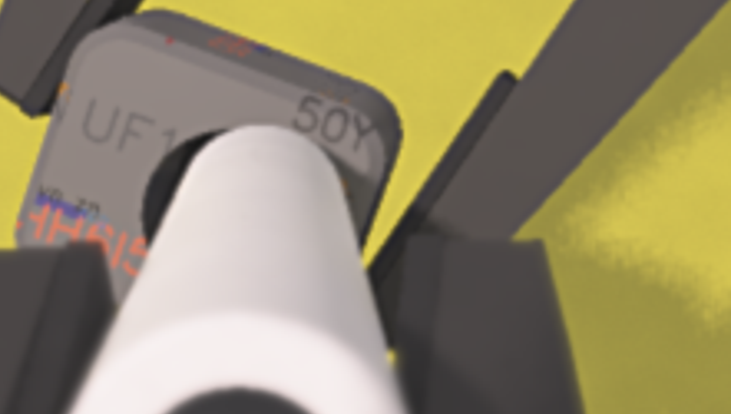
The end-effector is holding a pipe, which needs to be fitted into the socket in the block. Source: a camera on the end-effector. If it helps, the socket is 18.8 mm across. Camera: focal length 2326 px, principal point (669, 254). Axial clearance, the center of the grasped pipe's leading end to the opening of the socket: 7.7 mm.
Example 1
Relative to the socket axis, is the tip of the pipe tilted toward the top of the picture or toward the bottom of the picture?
Down
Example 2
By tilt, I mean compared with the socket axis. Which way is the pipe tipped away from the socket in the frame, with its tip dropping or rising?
dropping
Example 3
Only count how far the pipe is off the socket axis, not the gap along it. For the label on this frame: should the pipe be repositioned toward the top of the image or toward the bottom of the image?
Bottom
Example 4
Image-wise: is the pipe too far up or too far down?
Too far up
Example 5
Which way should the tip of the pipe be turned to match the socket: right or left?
Right
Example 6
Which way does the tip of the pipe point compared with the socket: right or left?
Left
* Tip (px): (262, 206)
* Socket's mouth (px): (231, 218)
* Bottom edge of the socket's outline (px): (234, 307)
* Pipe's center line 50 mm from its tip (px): (257, 268)
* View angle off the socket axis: 15°
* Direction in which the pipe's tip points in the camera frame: [-0.16, -0.12, 0.98]
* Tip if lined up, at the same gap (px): (217, 232)
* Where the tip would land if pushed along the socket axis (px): (274, 193)
